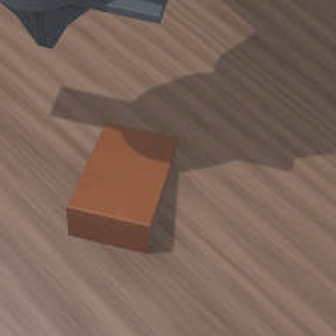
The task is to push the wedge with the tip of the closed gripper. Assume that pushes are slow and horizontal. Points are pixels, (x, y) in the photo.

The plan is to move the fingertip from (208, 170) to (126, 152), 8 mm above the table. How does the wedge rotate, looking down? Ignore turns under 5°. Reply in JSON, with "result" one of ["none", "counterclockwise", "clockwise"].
{"result": "counterclockwise"}
